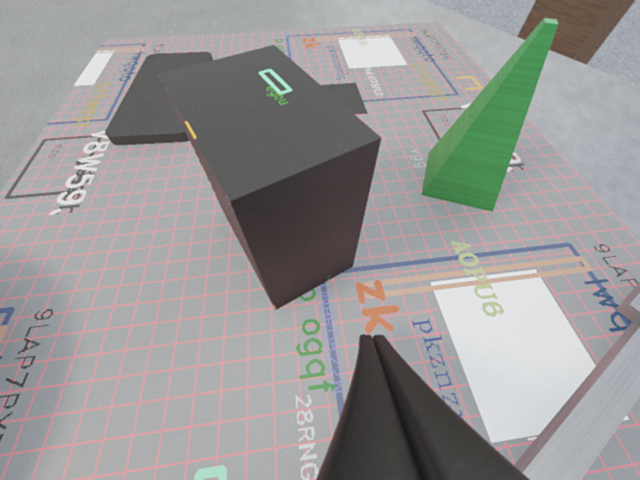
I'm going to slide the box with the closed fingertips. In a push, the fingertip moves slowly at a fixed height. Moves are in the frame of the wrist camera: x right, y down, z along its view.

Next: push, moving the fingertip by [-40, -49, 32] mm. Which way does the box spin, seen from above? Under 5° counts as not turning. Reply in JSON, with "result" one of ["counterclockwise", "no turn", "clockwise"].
{"result": "no turn"}

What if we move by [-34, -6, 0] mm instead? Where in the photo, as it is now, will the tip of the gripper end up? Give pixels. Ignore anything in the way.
[299, 336]

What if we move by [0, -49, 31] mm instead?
[361, 244]

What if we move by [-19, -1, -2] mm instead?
[330, 348]

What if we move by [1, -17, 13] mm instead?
[368, 305]
